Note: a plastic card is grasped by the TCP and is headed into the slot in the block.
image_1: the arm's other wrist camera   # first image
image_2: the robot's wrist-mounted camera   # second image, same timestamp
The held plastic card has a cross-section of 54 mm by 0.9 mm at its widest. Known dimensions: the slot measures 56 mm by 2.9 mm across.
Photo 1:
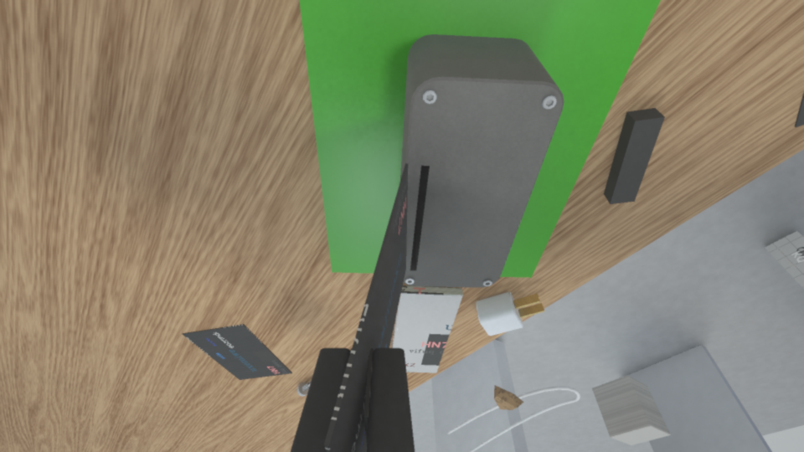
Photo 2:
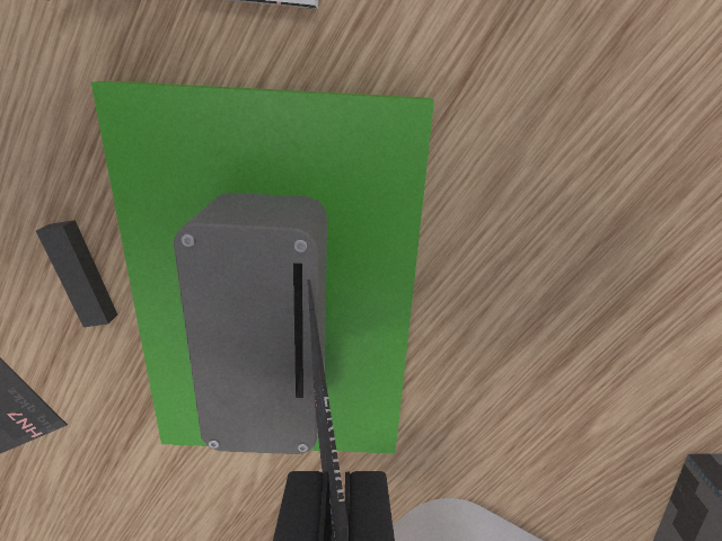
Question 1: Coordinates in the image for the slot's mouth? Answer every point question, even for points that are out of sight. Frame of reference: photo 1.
(418, 225)

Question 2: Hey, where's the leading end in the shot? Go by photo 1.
(405, 222)

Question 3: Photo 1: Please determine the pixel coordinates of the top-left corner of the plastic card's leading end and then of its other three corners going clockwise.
(405, 166), (408, 166), (406, 266), (404, 266)

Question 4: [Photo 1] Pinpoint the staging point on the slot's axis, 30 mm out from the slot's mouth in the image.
(422, 286)

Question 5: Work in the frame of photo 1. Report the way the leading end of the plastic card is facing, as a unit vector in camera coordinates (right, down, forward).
[0.17, -0.68, 0.71]

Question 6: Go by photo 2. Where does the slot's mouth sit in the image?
(298, 335)

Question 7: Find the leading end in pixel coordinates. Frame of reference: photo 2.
(312, 348)

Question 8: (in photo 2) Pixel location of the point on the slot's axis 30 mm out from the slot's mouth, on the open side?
(284, 392)

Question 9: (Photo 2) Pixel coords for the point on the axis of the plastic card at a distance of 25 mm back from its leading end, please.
(318, 395)

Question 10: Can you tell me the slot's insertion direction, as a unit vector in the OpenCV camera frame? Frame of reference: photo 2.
[0.01, -0.42, 0.91]

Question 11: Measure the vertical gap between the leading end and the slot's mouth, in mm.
2

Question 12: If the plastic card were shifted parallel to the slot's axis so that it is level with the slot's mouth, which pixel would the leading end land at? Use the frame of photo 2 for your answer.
(313, 344)

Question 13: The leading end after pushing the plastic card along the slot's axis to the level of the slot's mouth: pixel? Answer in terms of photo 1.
(405, 218)

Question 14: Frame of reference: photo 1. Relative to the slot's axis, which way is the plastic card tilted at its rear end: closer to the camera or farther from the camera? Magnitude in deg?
1° closer

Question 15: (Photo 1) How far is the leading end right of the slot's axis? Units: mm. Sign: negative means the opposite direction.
-5

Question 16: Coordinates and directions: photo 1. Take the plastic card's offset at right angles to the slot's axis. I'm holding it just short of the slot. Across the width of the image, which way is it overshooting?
To the left.

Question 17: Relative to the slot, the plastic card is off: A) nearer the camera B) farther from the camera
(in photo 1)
A

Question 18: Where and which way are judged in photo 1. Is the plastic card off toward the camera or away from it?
toward

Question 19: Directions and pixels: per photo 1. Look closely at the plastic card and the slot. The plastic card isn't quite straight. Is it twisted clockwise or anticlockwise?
anticlockwise

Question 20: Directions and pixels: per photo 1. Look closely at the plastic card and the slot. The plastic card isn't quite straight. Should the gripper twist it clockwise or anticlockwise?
clockwise

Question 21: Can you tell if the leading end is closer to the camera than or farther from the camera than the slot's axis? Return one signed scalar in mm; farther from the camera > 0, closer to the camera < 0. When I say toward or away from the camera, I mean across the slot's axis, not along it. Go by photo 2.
2

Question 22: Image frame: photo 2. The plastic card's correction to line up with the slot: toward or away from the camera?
Toward

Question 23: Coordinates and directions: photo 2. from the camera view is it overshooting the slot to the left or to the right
to the right

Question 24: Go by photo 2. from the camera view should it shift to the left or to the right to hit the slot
to the left
